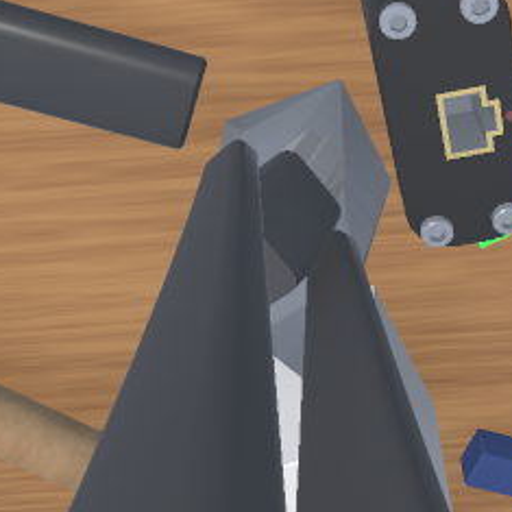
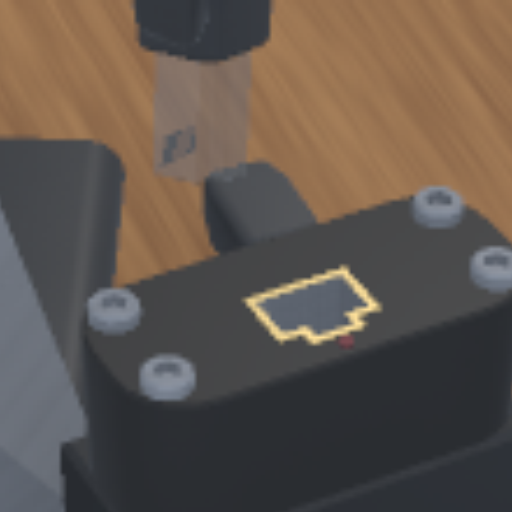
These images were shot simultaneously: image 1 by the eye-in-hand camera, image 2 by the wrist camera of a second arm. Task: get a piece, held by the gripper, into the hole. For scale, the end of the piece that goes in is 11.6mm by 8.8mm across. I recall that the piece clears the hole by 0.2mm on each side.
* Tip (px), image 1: x=317, y=160
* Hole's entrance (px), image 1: x=465, y=123
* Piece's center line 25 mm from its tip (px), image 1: x=274, y=226
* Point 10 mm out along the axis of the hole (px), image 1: x=476, y=151
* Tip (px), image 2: x=199, y=168
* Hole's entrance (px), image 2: x=312, y=304
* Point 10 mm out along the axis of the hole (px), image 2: x=314, y=233
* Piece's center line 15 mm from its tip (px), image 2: x=203, y=44
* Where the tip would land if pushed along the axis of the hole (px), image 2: x=199, y=182
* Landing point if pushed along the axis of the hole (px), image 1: x=317, y=155
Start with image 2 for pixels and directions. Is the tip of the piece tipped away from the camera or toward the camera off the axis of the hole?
Toward
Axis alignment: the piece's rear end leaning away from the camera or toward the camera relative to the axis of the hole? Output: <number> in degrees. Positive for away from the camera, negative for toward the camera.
17
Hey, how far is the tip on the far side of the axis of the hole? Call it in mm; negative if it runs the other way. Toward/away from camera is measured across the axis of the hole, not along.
24.8
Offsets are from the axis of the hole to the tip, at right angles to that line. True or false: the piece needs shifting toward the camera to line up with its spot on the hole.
True
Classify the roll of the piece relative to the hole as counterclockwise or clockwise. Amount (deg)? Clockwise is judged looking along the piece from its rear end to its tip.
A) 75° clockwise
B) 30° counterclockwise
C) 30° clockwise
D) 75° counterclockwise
B
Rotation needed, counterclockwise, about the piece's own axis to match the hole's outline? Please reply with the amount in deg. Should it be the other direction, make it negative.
-30
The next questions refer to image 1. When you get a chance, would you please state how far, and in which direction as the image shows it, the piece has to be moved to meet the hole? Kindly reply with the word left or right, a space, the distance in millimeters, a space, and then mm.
right 28.6 mm
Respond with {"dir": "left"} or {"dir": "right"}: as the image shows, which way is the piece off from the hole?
{"dir": "left"}
